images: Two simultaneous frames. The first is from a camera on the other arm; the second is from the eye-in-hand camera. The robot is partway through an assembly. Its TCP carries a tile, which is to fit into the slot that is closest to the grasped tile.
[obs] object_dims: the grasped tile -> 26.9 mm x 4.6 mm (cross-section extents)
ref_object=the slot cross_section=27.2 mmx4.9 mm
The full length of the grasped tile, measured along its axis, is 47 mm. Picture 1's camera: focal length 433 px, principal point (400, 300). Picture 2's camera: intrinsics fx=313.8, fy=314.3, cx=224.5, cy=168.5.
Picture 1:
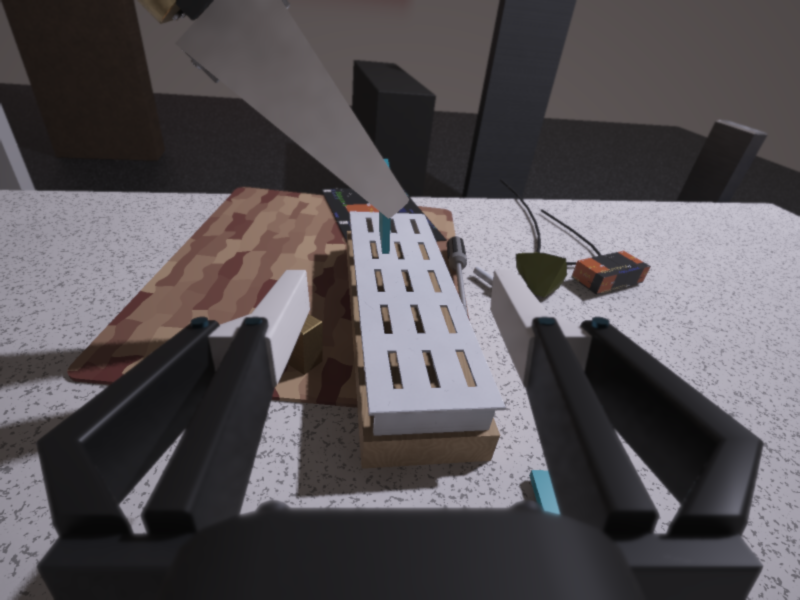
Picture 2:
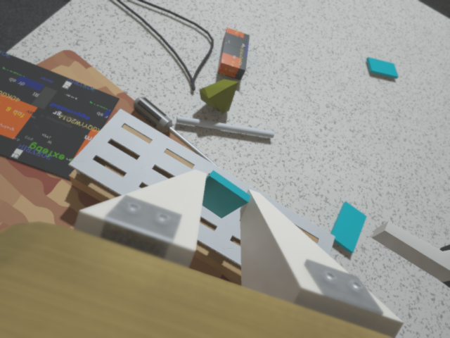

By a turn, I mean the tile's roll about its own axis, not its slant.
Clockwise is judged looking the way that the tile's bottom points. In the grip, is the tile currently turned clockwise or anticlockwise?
clockwise
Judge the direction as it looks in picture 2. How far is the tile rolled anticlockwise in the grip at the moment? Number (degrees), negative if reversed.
-12.4
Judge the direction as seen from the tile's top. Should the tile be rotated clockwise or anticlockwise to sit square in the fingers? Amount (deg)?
12.4° anticlockwise
